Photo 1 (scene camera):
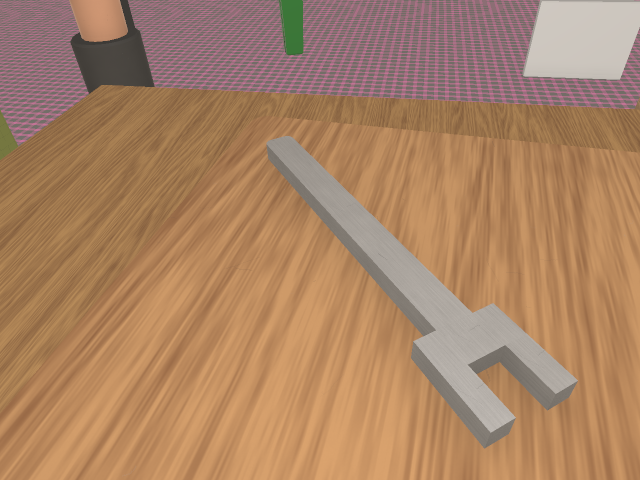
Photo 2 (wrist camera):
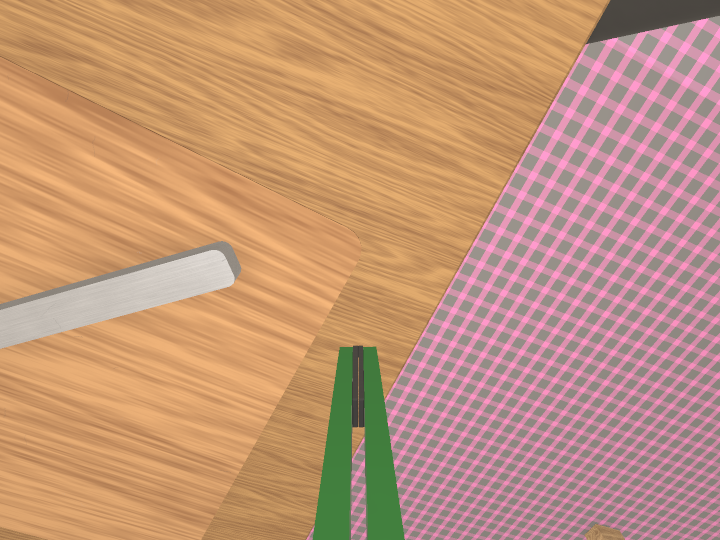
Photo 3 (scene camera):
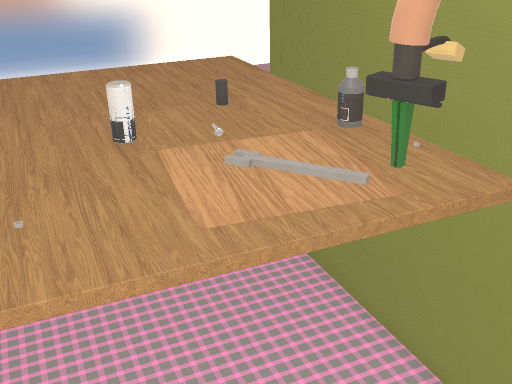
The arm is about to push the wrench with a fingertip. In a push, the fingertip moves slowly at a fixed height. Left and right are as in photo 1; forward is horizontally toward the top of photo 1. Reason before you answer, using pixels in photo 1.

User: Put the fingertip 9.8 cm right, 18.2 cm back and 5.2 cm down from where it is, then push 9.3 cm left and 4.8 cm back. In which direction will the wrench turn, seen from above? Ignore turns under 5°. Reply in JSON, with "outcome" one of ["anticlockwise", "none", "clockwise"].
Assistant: Center of mass: [376, 249]
Path: [428, 212] to [292, 262]
Looking along the push, its line passes 1.3 cm right of the center of mass.
Pushing on the right turns it counterclockwise.
Answer: {"outcome": "anticlockwise"}
